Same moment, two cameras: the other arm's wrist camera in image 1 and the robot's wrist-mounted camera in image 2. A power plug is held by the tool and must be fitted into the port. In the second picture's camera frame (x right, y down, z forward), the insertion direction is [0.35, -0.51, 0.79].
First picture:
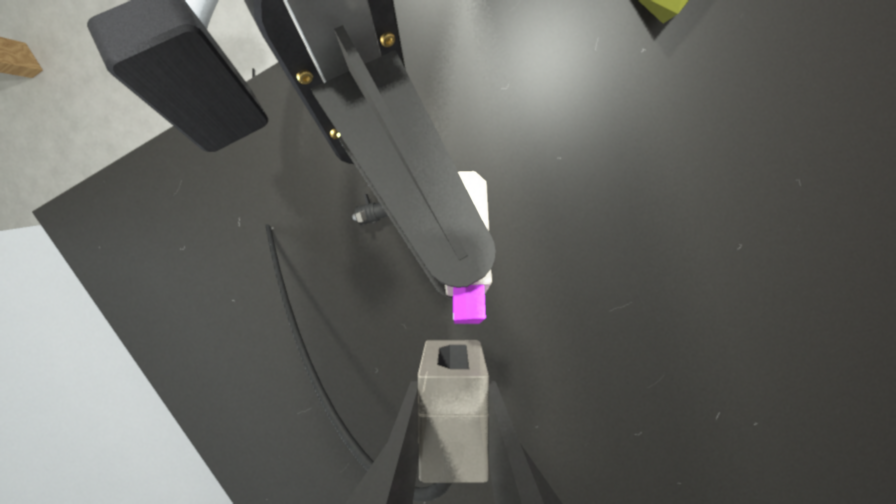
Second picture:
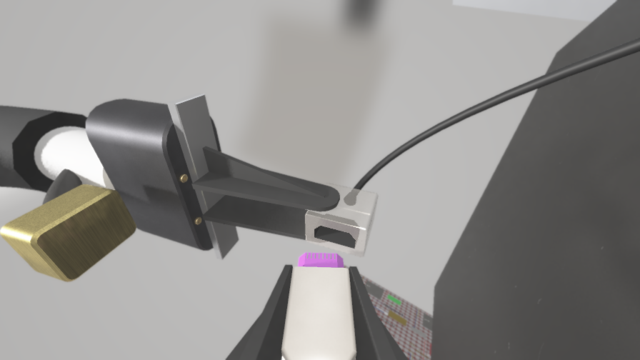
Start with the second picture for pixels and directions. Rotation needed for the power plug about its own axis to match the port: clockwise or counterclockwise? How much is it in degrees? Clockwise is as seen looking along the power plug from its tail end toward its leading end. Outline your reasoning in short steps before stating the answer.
Across its leading end, its midline runs from (299, 258) to (343, 259)
Matched to the port, that would run from (299, 258) to (343, 259)
So it's rolled about 0°
=> 0 degrees
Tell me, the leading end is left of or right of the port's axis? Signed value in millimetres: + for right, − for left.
-1.5
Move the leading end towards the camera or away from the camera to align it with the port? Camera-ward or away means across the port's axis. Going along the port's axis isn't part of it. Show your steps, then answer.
The second picture: leading end at (321, 259), port at (334, 236)
The first picture: leading end at (468, 321), port at (452, 355)
Let g be the gap along the axis, d the offset away from the second picture's camera, and s the offset to the right in the second picture
s ≈ -1.5 mm
In the second picture it looks 13.2 mm out along the axis: 0.74 g + 0.68 d = 13.2
In the first picture it looks 5.2 mm across the axis (right is positive): 0.97 d + 0.25 s = 5.2
Solving: g = 12.6 mm, d = 5.7 mm
=> towards
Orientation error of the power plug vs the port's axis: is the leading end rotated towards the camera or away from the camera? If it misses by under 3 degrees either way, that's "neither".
away
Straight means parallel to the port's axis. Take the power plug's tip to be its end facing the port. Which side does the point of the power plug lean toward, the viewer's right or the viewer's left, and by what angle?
The viewer's left, 18°
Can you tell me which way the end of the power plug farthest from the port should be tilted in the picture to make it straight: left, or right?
Left
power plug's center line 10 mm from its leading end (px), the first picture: (467, 291)
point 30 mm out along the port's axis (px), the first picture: (452, 269)
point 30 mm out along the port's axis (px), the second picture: (314, 282)
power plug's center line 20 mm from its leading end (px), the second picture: (320, 294)
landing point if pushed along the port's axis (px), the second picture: (328, 241)
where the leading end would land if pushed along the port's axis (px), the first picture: (468, 358)
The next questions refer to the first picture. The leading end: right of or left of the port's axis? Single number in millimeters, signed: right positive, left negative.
5.2
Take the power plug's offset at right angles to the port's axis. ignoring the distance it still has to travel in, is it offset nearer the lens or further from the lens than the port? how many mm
nearer the lens, 2.8 mm
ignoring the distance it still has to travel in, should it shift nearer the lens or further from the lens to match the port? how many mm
further from the lens, 2.8 mm
